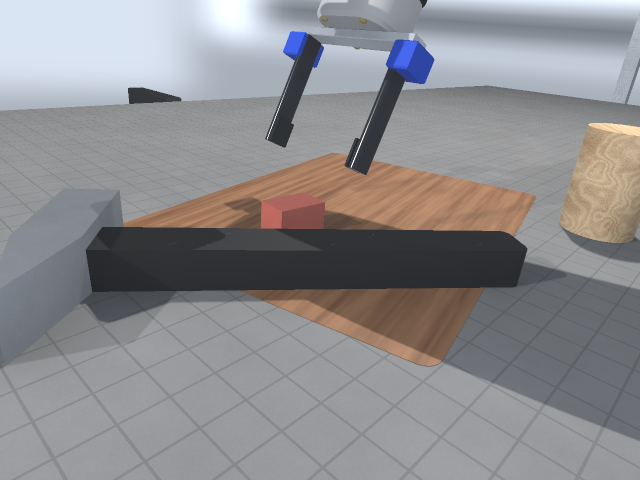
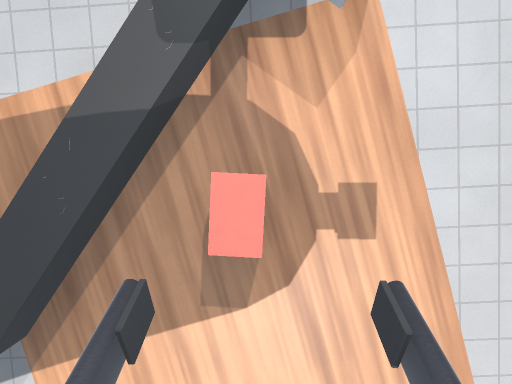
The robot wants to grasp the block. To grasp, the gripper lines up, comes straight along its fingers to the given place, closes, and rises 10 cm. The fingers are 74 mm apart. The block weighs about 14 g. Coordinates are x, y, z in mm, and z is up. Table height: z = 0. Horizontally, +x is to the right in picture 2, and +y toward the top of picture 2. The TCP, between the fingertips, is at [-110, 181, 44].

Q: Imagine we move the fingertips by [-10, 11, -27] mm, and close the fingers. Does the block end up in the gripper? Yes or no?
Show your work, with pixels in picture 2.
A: Open fingertips: [153, 243] and [326, 244]
Their height above the table: 17 mm
Way in: clear.
The fingers overlap it by 4 mm from their tips.
Width at the pads: 22 mm
Once gripped, the pads press on it head-on.
Weight: about 14 g
Center of mass: [238, 212]
The pads can hold that.
Answer: Yes

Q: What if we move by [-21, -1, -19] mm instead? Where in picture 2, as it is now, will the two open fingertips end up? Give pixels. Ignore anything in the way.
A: [118, 277] and [301, 278]

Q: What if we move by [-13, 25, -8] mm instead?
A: [123, 216] and [330, 216]
